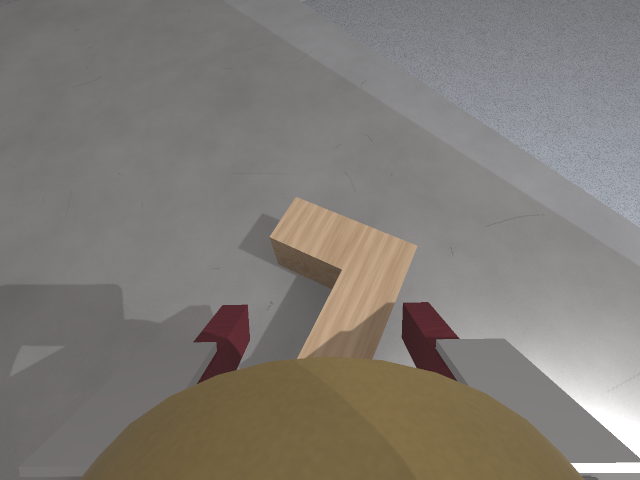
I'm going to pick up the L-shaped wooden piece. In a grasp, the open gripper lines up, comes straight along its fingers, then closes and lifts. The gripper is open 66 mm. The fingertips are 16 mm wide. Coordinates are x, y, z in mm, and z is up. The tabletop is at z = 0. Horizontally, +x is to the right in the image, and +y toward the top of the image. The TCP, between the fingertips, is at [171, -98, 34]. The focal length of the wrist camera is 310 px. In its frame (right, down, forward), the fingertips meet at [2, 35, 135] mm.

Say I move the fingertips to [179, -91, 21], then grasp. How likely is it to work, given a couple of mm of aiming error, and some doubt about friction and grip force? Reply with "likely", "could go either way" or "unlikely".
likely

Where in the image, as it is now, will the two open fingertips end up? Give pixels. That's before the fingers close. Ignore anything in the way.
[272, 312] and [409, 310]

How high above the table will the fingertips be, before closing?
21 mm
